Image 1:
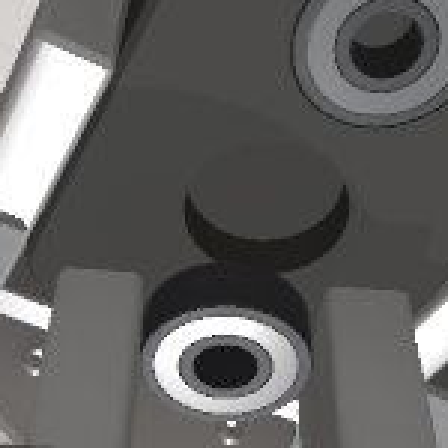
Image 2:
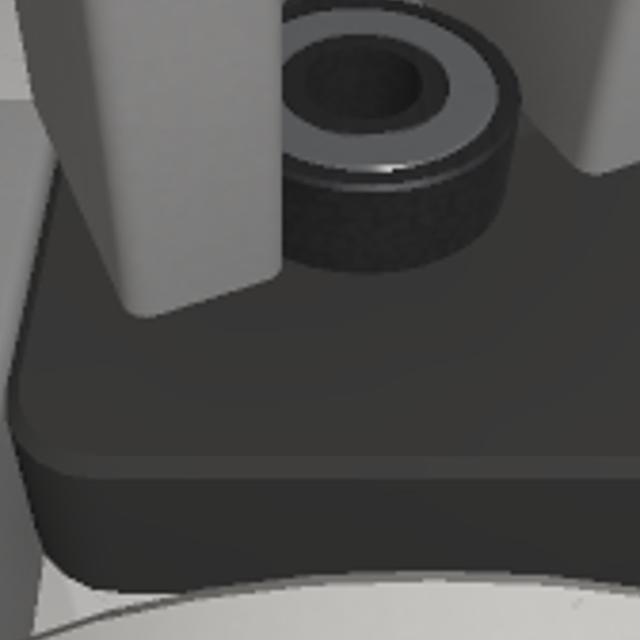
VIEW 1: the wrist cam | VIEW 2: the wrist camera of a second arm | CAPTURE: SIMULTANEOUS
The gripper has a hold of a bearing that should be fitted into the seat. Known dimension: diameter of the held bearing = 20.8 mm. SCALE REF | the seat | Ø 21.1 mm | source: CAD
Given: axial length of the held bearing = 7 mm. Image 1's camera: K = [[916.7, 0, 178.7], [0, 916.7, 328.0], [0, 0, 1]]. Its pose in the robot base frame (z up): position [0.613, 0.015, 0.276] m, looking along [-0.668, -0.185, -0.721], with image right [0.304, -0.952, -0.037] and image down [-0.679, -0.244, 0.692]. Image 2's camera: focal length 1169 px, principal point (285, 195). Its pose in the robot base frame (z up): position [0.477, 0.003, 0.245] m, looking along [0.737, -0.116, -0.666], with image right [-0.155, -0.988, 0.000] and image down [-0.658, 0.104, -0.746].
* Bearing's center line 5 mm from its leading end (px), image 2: (361, 109)
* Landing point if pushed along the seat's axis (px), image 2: (352, 277)

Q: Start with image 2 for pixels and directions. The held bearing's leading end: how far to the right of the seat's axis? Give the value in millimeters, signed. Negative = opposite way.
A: 0.7
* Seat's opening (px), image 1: (266, 211)
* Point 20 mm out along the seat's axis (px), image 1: (270, 321)

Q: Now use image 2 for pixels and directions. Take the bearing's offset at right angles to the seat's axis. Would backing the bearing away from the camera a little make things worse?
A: No
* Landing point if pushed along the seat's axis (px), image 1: (226, 265)
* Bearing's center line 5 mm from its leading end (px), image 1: (225, 353)
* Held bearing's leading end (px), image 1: (225, 325)
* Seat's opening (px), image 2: (348, 186)
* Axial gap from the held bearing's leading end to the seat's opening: 11.4 mm
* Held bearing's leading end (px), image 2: (358, 165)
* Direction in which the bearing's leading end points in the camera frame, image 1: [0.04, -0.70, 0.71]
